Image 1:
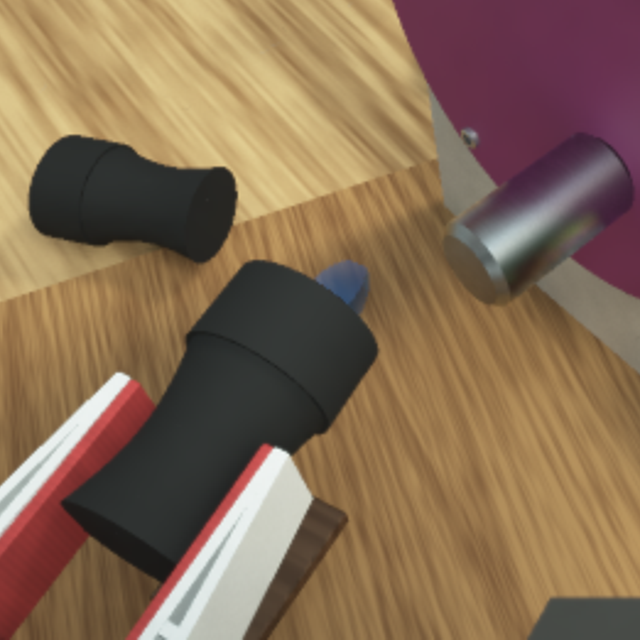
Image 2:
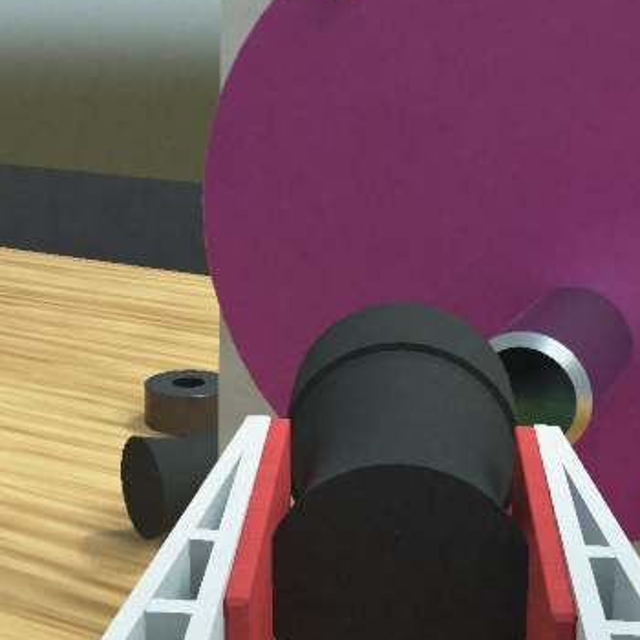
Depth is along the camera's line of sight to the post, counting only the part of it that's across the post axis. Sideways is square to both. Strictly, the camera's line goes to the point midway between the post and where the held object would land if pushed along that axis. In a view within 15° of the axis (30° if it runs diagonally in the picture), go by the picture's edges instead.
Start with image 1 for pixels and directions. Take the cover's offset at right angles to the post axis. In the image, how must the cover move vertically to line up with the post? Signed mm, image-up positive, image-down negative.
-11.7 mm
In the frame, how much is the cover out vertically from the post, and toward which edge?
11.7 mm, toward the top edge
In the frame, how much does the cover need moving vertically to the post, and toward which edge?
11.7 mm, toward the bottom edge
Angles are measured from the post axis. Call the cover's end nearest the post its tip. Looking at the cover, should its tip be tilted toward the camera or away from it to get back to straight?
toward
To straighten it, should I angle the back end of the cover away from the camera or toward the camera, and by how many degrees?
Away from the camera, 7 degrees
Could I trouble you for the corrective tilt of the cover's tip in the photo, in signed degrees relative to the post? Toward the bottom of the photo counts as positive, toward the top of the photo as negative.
+19°
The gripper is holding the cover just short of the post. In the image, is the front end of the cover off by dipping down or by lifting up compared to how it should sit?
up
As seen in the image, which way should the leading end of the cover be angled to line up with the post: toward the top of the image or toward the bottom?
bottom
